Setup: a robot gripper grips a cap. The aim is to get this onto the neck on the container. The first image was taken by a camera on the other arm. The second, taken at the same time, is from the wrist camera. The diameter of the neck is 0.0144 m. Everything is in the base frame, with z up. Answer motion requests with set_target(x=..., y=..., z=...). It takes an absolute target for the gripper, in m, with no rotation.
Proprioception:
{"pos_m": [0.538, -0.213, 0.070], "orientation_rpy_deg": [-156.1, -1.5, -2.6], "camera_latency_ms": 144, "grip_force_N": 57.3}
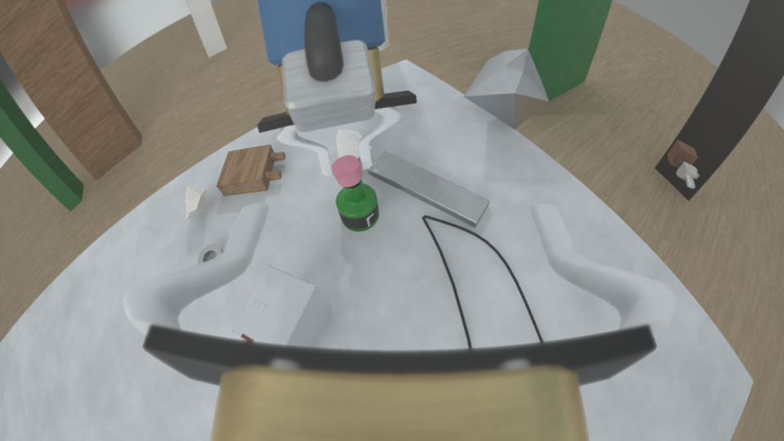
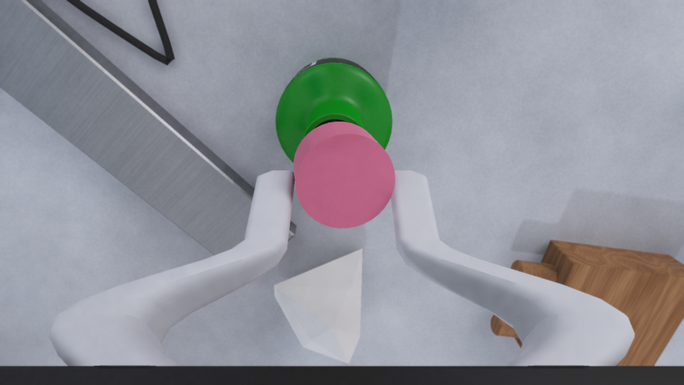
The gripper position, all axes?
[0.538, -0.213, 0.070]
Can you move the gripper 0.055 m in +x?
set_target(x=0.593, y=-0.213, z=0.070)
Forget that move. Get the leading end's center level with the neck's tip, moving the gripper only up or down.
set_target(x=0.538, y=-0.213, z=0.069)
